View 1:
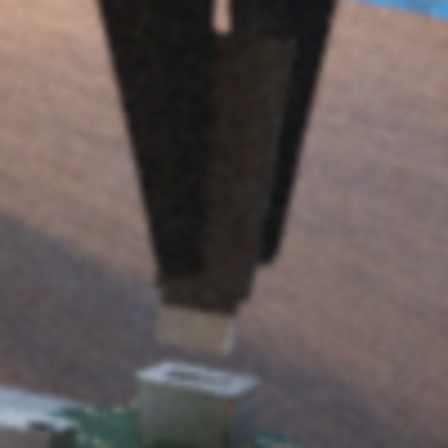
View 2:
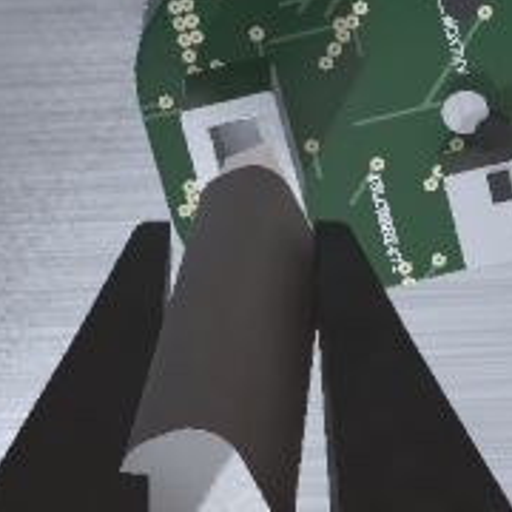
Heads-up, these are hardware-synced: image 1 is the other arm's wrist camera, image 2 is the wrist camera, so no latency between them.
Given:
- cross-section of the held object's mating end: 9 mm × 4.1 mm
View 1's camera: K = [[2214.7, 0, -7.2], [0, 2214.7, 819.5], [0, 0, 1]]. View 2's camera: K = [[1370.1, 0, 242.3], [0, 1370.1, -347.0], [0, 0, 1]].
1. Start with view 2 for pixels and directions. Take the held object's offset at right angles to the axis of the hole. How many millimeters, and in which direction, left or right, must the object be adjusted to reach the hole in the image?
2 mm, left
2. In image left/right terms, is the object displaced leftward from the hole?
No
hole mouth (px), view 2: (244, 169)
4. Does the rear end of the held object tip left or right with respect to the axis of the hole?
left
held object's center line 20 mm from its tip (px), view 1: (220, 181)
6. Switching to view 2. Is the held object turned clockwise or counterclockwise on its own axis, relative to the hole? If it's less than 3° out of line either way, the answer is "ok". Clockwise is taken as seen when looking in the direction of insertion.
counterclockwise
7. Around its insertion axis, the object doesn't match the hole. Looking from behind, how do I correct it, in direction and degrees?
Clockwise by 12.7°
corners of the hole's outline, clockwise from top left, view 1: (158, 375), (175, 368), (240, 381), (224, 387)
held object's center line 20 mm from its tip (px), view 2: (240, 337)
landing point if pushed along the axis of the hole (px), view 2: (268, 164)
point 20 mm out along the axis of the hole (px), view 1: (213, 217)
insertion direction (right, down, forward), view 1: [-0.05, 0.90, 0.42]
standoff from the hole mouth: 5 mm
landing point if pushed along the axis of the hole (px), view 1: (190, 381)
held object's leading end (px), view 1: (193, 345)
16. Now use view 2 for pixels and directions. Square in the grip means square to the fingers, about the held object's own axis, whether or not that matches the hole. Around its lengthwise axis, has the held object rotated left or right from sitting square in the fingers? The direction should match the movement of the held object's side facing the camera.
left
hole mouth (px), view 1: (199, 378)
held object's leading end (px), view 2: (269, 190)
